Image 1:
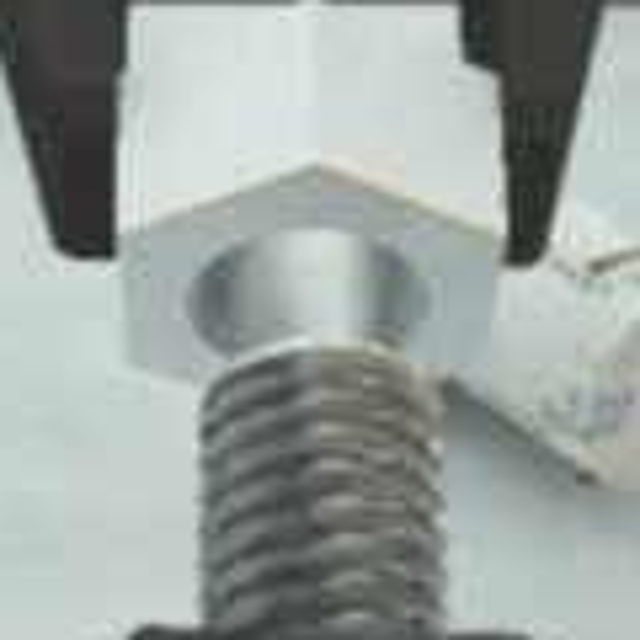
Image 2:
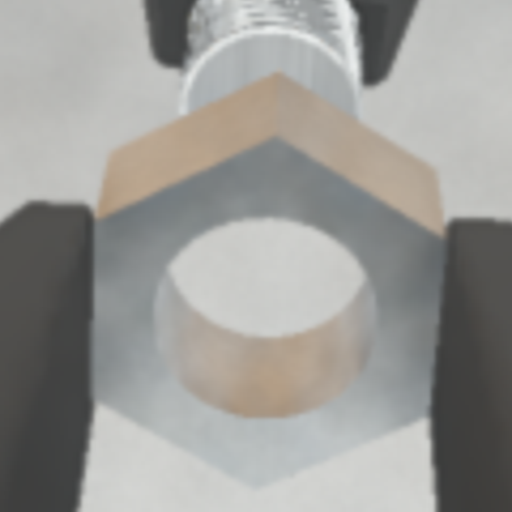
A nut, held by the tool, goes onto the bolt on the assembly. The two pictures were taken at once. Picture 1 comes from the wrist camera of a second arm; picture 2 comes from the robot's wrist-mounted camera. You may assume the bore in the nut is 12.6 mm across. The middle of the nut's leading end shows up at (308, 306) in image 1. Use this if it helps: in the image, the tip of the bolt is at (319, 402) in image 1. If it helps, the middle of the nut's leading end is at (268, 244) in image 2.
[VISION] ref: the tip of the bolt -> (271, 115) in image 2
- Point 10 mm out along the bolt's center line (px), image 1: (316, 231)
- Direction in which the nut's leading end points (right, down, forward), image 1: [0.02, 0.92, -0.39]
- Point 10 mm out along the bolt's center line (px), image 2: (268, 178)
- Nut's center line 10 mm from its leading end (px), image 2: (265, 319)
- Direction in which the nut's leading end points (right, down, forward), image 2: [0.02, -0.48, 0.88]
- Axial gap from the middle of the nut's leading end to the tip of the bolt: 8.9 mm
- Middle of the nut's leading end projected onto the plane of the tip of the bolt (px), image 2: (270, 185)
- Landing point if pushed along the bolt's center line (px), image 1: (311, 455)
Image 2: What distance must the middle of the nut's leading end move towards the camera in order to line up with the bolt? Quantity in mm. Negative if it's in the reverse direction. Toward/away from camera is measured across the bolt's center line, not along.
+4.7
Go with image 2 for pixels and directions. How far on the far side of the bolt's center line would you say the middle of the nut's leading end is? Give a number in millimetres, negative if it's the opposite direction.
+4.7
